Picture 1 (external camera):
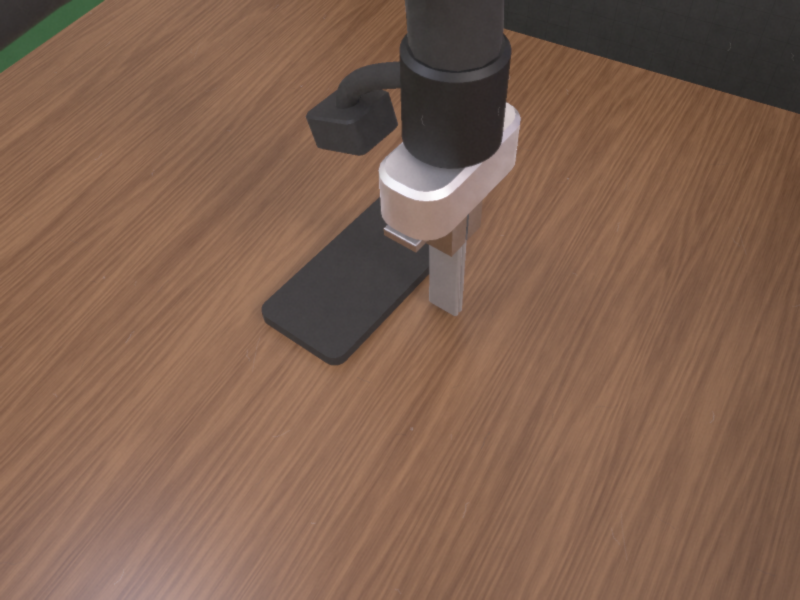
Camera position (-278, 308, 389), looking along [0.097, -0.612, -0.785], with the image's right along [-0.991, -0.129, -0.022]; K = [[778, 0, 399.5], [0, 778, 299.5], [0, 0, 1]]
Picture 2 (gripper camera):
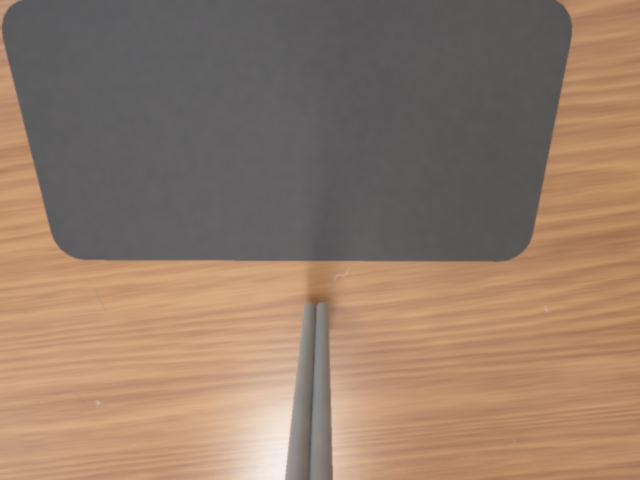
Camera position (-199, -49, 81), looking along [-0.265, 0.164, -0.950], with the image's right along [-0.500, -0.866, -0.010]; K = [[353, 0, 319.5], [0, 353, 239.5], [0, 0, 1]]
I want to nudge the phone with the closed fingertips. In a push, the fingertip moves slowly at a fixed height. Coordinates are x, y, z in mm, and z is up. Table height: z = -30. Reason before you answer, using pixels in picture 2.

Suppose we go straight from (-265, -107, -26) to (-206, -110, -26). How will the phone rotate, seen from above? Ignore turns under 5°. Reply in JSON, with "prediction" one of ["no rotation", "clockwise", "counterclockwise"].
Center of mass: (289, 143)
Path: (591, 219) to (536, 24)
Looking along the push, its line passes 73 mm right of the center of mass.
Pushing on the right turns it counterclockwise.
Answer: {"prediction": "counterclockwise"}
